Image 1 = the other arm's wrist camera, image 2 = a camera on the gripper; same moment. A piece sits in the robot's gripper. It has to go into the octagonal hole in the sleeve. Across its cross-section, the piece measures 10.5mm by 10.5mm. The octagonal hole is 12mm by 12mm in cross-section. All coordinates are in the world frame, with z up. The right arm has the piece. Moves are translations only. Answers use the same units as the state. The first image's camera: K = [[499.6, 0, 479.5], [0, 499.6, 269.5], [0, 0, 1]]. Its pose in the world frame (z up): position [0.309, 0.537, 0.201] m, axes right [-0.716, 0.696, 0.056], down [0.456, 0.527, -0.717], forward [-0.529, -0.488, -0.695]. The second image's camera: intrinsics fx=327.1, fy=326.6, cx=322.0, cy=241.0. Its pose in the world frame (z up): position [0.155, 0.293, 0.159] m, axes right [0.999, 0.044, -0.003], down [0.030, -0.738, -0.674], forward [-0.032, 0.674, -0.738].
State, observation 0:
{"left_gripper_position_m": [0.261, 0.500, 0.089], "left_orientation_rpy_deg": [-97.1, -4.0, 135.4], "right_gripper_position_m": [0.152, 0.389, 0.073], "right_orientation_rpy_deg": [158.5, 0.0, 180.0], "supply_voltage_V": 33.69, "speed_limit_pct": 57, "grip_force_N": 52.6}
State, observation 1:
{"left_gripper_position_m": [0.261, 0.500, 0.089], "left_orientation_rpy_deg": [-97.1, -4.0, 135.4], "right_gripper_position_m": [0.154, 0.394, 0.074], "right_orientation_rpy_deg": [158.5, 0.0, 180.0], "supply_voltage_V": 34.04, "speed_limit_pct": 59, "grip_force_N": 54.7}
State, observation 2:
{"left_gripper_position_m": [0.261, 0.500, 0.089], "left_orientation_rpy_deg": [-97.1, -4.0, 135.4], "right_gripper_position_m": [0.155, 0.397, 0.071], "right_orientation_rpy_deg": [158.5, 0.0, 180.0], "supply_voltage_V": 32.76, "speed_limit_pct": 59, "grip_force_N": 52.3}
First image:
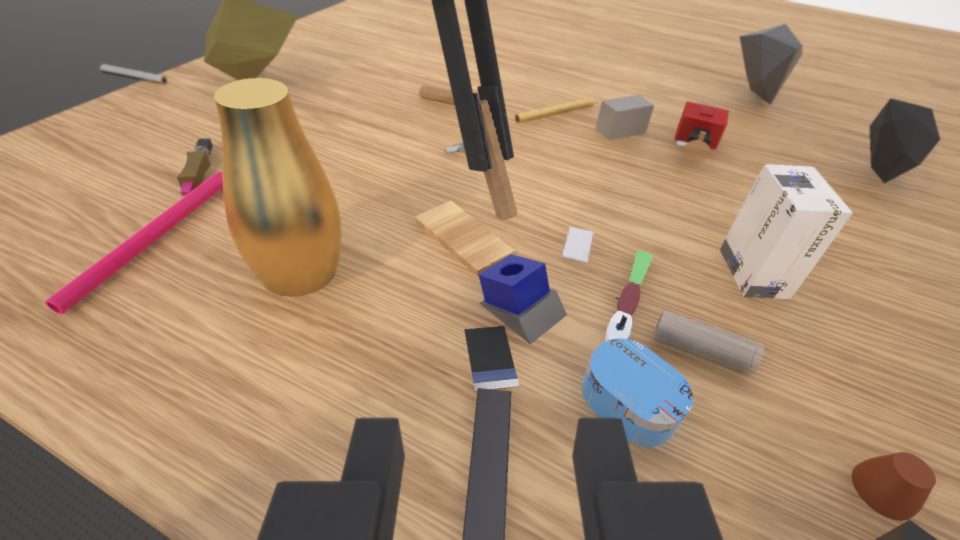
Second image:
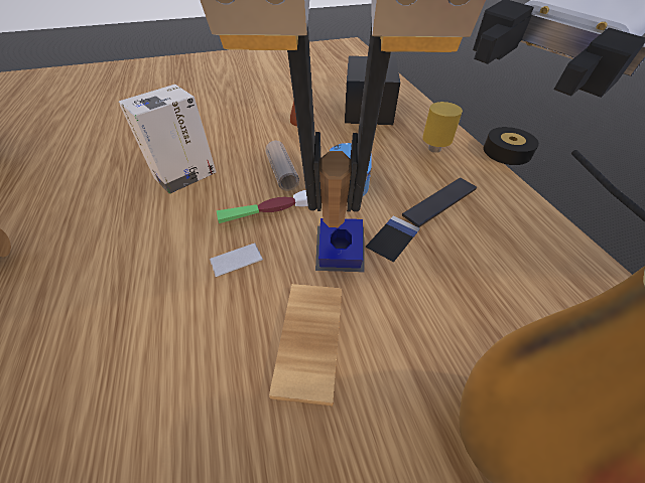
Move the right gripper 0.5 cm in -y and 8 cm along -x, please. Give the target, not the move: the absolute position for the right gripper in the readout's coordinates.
[0.075, 0.392, 0.071]
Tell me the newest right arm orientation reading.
[158.5, 0.0, 180.0]
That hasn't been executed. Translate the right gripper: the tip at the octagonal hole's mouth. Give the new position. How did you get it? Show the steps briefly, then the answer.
Now at [0.155, 0.397, 0.071]
Move by [0.005, 0.011, -0.026]
x: 0.155 + 0.005 = 0.160
y: 0.397 + 0.011 = 0.408
z: 0.071 - 0.026 = 0.045
Answer: [0.160, 0.408, 0.045]
